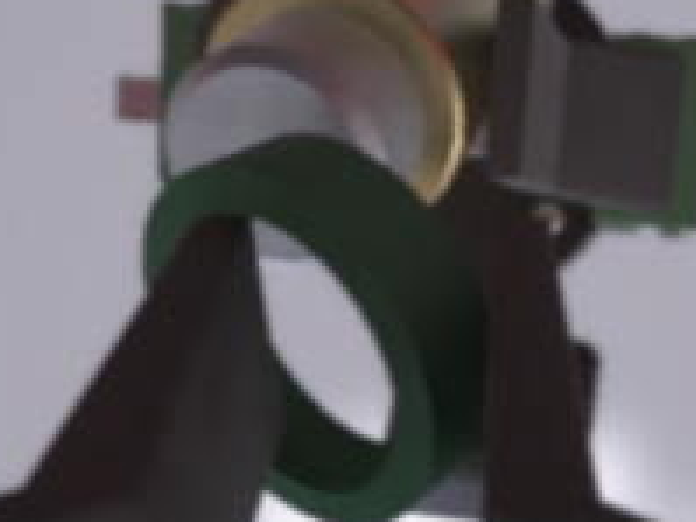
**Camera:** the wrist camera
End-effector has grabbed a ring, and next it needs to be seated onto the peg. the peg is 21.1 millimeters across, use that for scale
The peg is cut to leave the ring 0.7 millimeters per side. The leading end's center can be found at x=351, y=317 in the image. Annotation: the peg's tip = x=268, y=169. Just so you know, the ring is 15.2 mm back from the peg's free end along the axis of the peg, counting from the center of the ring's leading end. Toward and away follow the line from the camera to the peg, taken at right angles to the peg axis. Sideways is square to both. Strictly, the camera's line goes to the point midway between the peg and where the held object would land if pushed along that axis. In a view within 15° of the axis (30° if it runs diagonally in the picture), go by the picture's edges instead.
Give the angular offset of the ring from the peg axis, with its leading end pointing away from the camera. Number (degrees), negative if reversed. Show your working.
If it were straight, the ring would be seen about 35° from end-on
It's seen about 52° from end-on
Its rear end leans 52 - 35 = 17° farther from the camera, so its leading end points closer to the camera
Answer: -17
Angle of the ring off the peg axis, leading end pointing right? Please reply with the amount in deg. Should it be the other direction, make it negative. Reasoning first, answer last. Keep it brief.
Leading end at x=351, y=317
10 mm back along its center line: x=255, y=374
If it were straight, that would be at x=306, y=385
The difference has a component of 44.1 px left
At about 14.35 px/mm, that's 44.1 / 14.35 = 3.1 mm
Its rear end leans asin(3.1 / 10) = 18° that way, so its leading end points right
Answer: 18
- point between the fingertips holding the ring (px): x=381, y=330
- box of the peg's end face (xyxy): [173, 66, 365, 261]
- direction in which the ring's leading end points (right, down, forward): [0.58, -0.46, 0.67]
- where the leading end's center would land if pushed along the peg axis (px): x=403, y=237
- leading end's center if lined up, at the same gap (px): x=193, y=240
